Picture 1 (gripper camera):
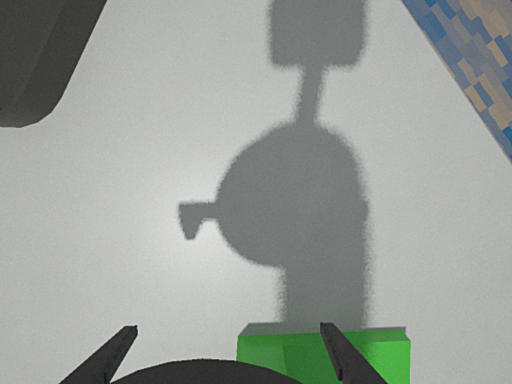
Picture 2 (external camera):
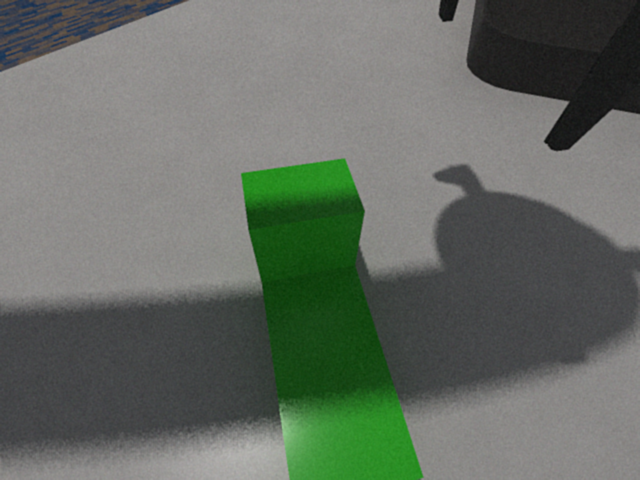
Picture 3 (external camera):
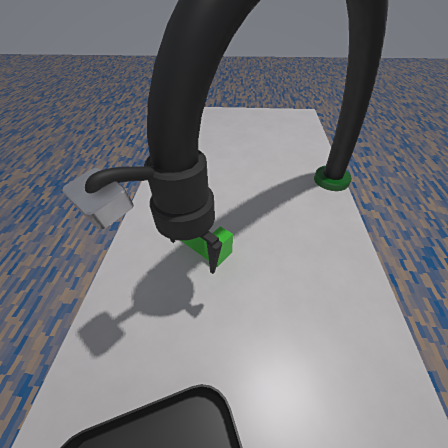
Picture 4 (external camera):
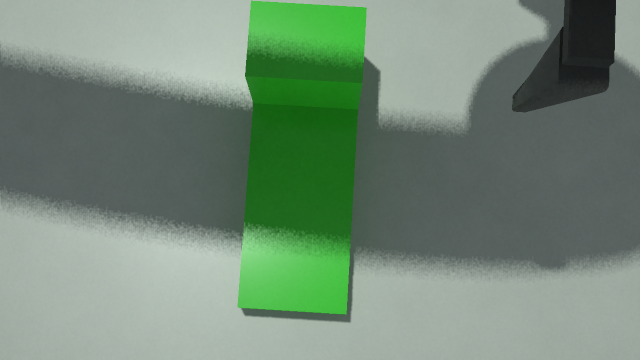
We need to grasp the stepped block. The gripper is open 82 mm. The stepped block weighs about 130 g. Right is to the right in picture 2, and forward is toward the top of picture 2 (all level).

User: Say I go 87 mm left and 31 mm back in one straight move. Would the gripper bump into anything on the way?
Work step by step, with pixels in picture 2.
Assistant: Path of the gripper's tip: (490, 71) to (251, 119)
Height above the table: 91 mm to 91 mm
Nothing is in the way.
Answer: No
